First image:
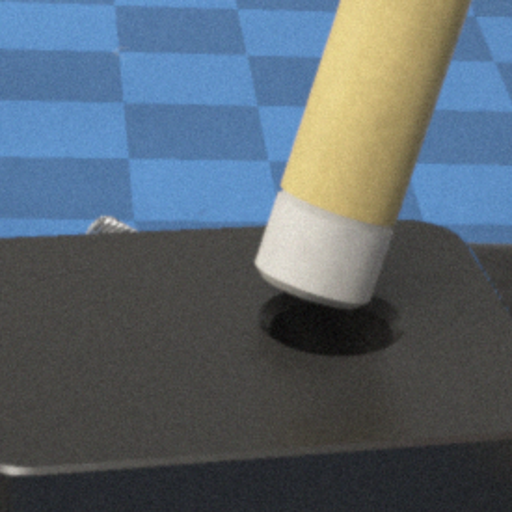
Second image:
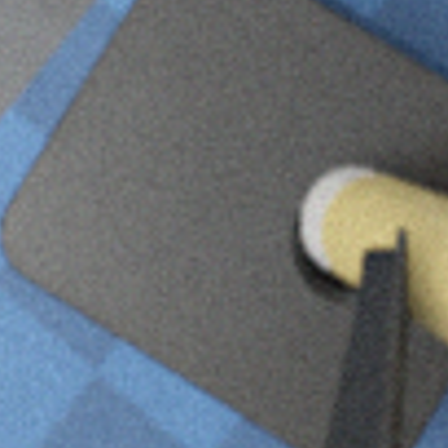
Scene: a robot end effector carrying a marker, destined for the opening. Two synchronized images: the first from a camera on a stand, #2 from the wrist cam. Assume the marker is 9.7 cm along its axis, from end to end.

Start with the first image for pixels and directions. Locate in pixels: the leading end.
(309, 289)
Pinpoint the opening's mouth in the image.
(332, 320)
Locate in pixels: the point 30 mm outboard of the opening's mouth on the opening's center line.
(348, 55)
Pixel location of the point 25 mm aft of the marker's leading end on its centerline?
(384, 66)
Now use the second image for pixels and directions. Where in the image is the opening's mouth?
(352, 242)
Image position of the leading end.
(348, 218)
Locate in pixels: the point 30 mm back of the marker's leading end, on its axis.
(424, 255)
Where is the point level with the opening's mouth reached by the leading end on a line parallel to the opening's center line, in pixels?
(350, 215)
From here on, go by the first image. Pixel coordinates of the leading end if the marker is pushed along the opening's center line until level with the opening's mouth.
(308, 309)
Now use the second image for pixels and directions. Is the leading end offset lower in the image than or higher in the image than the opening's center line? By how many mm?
Higher, 3.3 mm
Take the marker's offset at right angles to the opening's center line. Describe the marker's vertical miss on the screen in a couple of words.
Too far up
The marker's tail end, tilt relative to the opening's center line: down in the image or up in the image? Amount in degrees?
0 degrees
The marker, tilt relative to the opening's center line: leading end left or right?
Left
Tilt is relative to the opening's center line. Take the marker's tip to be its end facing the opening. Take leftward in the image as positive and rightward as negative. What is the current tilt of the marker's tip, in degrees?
22°
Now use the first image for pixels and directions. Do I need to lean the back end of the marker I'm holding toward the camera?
Yes.
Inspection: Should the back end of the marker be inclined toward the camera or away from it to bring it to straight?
The back end should be inclined 16° toward the camera.
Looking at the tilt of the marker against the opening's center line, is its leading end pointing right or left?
Left
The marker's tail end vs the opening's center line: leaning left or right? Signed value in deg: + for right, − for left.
15
